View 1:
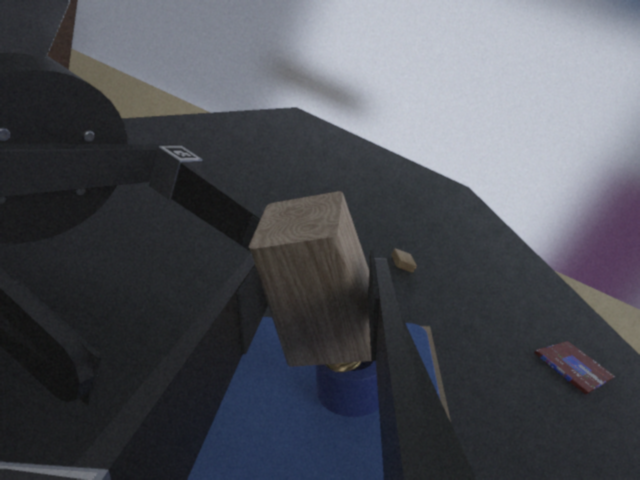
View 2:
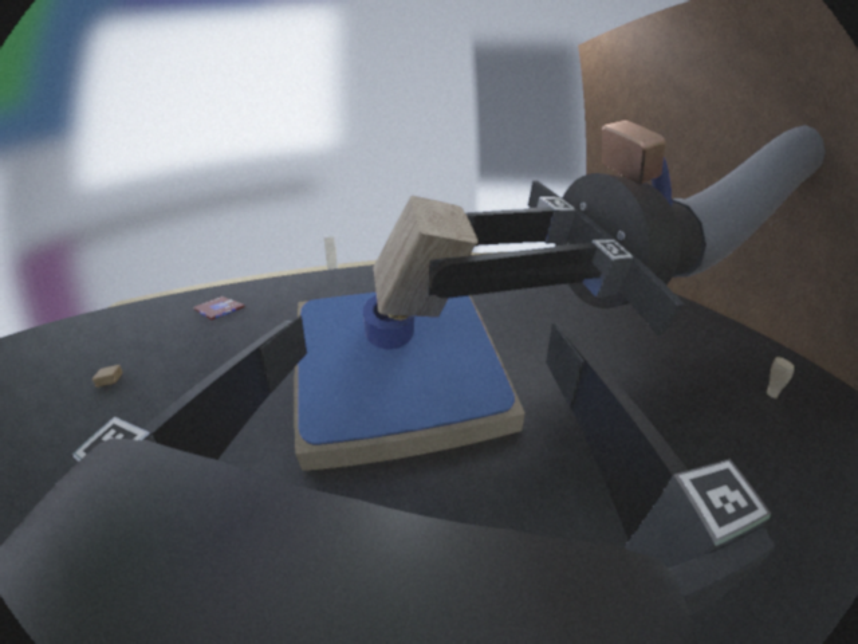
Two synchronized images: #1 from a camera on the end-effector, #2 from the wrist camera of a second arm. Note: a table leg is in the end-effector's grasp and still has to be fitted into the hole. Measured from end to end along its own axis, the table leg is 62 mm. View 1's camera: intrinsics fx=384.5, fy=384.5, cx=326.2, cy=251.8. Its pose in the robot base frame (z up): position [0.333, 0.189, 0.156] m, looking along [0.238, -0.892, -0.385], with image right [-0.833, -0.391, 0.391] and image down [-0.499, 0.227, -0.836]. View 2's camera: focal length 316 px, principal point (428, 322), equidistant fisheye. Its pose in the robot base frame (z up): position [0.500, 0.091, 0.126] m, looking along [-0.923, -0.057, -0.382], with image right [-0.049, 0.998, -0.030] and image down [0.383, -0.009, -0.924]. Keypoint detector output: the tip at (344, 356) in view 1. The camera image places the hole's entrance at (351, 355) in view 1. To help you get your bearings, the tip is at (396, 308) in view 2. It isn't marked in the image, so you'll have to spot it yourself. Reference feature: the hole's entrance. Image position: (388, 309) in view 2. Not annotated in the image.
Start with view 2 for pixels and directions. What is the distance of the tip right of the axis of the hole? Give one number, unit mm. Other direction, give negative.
4.2

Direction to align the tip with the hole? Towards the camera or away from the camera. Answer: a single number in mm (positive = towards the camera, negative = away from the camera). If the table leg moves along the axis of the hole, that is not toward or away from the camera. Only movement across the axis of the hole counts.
-2.1

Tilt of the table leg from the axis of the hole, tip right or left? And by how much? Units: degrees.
17° left

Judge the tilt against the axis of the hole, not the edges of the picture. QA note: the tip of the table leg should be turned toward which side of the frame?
Right

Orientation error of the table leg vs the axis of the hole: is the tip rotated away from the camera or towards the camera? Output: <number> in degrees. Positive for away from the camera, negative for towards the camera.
8
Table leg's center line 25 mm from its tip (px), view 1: (328, 309)
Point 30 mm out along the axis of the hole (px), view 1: (351, 286)
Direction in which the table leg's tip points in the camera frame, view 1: [0.24, 0.79, 0.56]
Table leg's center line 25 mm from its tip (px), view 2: (412, 278)
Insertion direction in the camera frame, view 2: [-0.08, 0.68, 0.73]
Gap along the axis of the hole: 2.4 mm
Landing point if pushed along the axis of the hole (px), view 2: (396, 311)
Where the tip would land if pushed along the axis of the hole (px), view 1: (344, 361)

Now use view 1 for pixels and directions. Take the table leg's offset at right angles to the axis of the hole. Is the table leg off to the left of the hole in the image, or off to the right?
It's off to the left.

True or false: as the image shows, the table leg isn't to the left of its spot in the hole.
False
